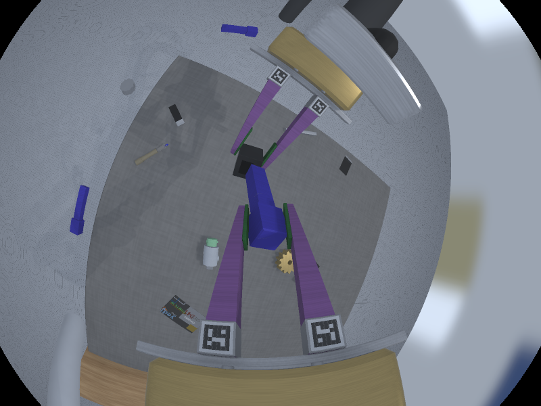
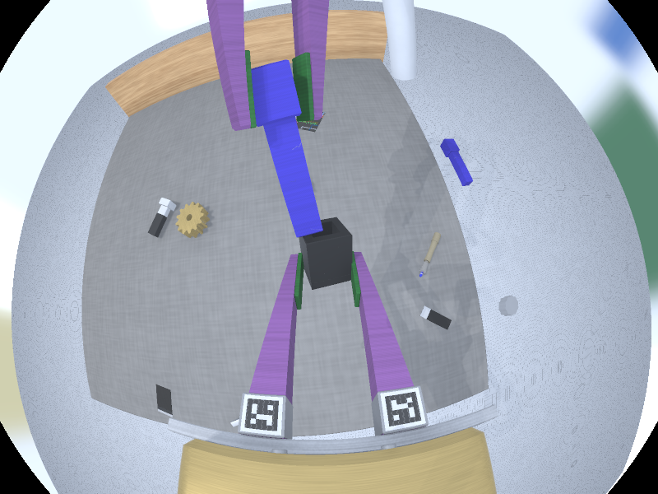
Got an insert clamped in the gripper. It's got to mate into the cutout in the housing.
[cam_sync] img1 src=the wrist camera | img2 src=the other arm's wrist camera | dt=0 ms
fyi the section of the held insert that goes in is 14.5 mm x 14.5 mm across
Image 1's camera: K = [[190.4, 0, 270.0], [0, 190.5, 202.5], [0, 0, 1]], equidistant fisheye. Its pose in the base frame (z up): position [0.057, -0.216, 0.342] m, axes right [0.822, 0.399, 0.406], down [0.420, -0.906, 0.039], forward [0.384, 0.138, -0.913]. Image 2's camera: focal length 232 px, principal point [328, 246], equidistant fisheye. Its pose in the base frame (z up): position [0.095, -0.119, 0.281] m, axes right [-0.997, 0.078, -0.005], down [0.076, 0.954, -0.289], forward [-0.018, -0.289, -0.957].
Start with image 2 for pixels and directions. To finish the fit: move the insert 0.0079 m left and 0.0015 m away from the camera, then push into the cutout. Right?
No. That move goes the wrong way. Swing the insert's rear end 8 deg right, pivoting on its tip. Twist it 8 deg counterclockwise, as seen from its rear end. Shift the insert 0.0079 m right and 0.0015 m away from the camera. Then guide it straight in.

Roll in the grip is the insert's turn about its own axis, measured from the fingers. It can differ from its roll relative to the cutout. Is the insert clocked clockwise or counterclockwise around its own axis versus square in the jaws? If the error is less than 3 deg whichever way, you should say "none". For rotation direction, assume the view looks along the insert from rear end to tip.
Clockwise

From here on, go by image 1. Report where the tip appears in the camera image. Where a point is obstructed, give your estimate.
[254, 171]

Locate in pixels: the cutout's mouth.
[247, 168]

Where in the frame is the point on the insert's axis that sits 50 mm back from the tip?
[261, 204]

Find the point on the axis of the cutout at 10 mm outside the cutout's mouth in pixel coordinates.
[246, 173]

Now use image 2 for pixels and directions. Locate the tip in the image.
[308, 229]

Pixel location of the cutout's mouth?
[323, 228]

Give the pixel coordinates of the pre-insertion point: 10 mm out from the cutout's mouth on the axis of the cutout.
[321, 212]

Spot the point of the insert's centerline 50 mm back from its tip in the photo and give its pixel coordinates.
[284, 140]

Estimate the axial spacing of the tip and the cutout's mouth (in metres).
0.0015 m

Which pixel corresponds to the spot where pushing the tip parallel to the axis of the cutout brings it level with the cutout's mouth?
[309, 231]

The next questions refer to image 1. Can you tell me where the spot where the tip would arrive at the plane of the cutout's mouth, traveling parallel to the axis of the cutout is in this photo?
[254, 170]
